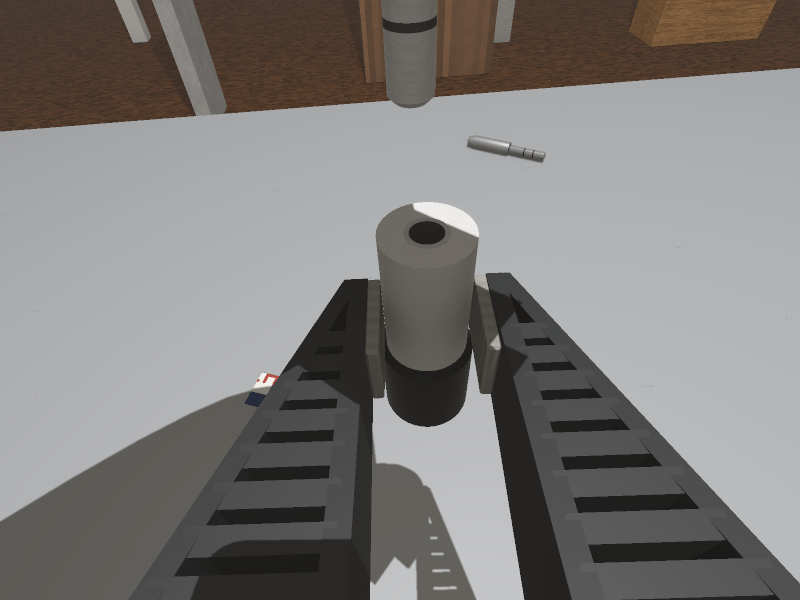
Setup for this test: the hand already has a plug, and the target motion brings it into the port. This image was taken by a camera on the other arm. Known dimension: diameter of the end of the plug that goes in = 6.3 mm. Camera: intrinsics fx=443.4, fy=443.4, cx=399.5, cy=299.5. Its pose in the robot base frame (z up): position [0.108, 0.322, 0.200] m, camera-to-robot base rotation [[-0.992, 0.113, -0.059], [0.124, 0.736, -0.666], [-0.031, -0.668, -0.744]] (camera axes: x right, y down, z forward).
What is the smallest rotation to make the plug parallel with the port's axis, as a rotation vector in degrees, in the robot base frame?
[0, 0, 0]

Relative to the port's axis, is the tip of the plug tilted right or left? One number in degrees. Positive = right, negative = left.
0

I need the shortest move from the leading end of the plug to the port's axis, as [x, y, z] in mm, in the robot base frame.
[-2.7, -3.0, 0.0]

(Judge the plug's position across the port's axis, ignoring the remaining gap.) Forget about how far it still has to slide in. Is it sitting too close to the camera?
Yes

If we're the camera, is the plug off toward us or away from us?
toward us

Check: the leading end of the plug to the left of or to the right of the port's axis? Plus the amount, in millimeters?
2.2 mm left

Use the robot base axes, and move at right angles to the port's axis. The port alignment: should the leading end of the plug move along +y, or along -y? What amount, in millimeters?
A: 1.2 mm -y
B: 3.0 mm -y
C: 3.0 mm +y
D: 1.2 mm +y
B

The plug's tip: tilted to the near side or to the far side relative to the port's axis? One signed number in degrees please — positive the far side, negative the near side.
0

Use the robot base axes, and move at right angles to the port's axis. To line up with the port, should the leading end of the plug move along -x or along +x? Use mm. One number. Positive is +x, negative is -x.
-2.7
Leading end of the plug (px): (411, 100)
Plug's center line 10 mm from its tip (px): (409, 14)
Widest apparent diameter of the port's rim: 37 px
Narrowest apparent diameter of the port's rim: 24 px
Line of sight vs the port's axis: 51°

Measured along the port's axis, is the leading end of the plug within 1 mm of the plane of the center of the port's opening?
No
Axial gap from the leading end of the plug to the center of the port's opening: 25.3 mm
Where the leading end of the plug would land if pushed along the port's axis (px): (414, 245)
